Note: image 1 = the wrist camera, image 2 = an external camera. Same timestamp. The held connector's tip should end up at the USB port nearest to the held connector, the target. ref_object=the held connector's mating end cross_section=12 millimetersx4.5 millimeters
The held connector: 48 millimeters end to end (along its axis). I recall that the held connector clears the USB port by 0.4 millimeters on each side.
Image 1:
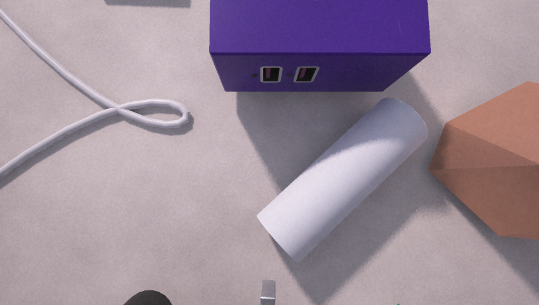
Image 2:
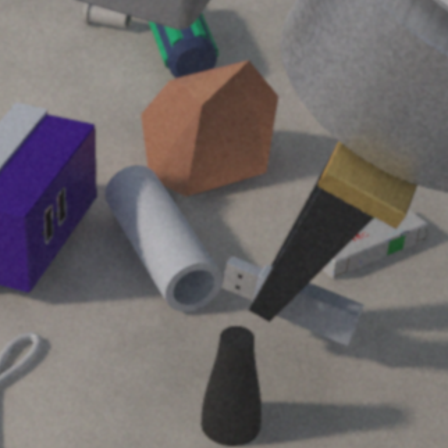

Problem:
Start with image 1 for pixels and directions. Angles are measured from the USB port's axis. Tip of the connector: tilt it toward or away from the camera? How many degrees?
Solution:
Away, 7°
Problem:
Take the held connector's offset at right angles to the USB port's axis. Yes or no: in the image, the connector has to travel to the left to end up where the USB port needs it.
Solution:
No
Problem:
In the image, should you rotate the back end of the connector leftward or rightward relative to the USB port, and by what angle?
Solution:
Rightward, 5°
